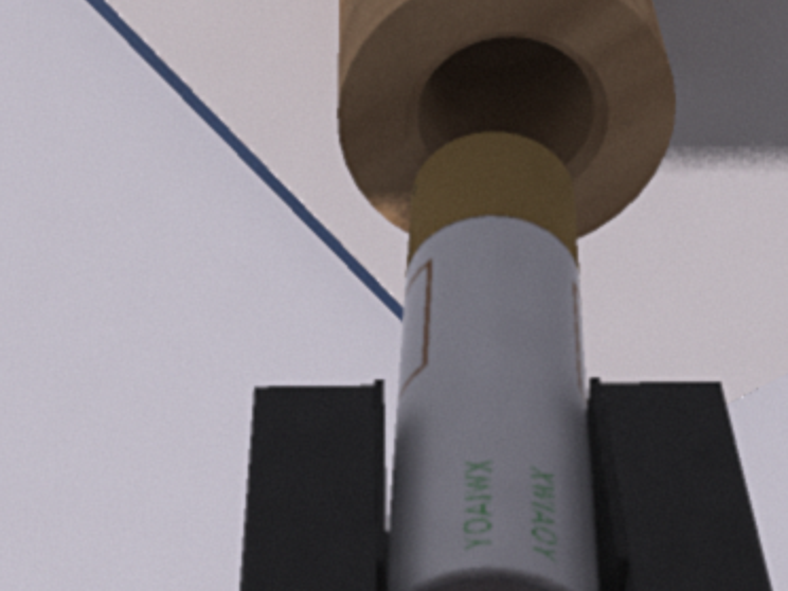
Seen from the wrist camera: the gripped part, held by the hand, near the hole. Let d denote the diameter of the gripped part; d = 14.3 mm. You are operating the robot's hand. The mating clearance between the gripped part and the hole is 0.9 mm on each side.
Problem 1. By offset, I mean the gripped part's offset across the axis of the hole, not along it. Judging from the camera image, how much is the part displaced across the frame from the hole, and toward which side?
1.9 mm toward the left

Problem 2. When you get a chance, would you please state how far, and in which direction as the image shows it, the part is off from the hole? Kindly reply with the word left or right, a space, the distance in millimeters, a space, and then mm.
left 1.9 mm

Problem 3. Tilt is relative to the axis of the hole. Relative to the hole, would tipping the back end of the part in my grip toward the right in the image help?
Yes

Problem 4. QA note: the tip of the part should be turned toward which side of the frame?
Left

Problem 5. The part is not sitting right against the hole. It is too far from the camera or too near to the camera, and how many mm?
Too far from the camera, by 3.0 mm.

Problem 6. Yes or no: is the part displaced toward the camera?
No

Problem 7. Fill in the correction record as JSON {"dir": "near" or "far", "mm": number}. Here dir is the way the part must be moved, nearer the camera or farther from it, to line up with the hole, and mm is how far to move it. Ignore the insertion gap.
{"dir": "near", "mm": 3.0}
